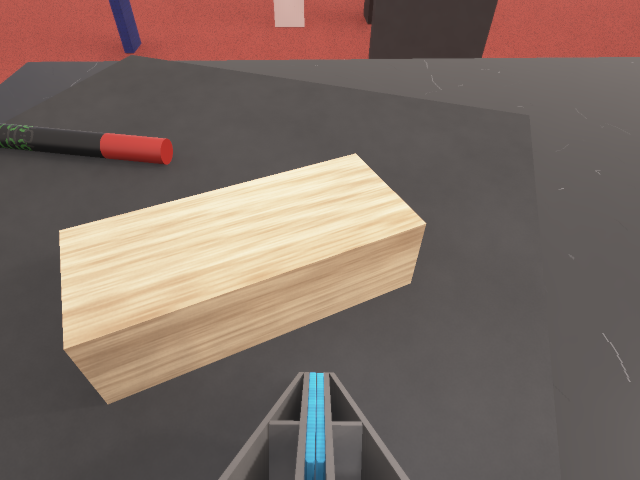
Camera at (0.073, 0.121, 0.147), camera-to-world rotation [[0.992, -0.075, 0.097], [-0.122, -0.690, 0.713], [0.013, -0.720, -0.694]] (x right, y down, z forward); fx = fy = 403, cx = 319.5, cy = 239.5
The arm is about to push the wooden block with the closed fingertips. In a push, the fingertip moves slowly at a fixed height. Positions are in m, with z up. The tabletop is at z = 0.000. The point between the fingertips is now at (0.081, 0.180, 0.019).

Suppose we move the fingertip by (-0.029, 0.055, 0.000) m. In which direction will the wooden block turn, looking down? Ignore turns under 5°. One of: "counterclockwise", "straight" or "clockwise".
clockwise

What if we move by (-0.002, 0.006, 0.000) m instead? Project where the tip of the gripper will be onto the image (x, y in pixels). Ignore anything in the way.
(306, 377)

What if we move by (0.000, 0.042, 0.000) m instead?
(304, 293)

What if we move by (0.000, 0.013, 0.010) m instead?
(312, 344)
